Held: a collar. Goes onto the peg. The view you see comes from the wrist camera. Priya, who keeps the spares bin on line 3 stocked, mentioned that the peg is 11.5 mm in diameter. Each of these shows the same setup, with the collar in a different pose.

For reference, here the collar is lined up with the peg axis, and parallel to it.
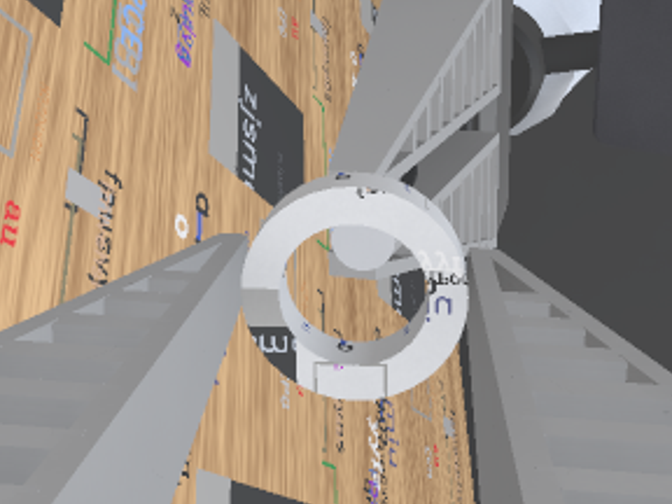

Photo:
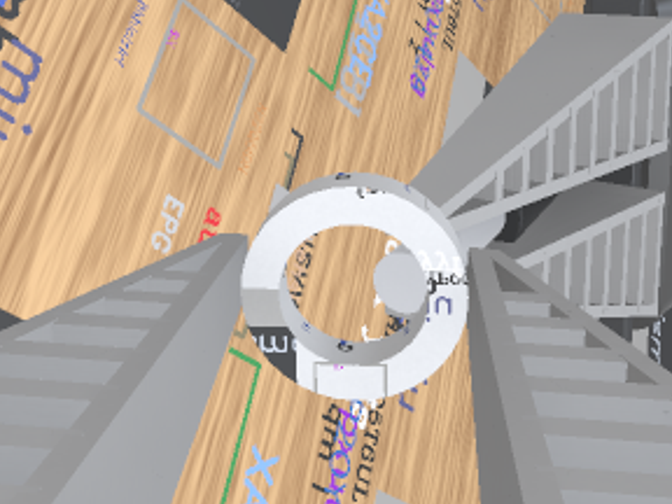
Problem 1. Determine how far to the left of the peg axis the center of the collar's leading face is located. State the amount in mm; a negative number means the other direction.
0.4
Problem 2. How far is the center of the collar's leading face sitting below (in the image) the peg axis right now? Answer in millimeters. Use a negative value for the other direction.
-7.8

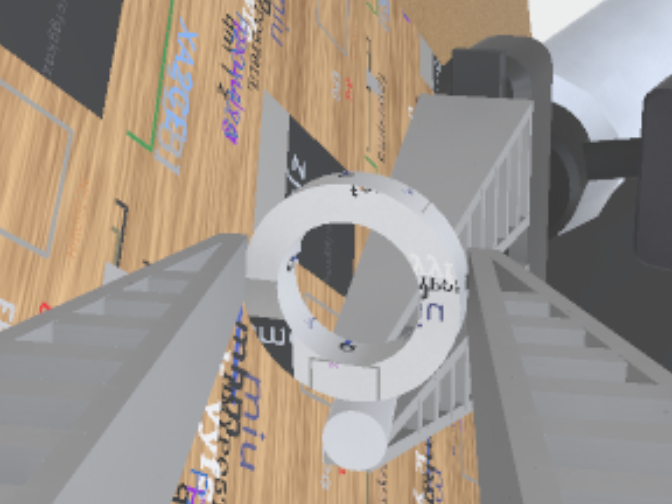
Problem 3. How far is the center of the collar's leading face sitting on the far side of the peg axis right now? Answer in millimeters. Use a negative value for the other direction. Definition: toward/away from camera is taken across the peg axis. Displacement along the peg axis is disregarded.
-32.2
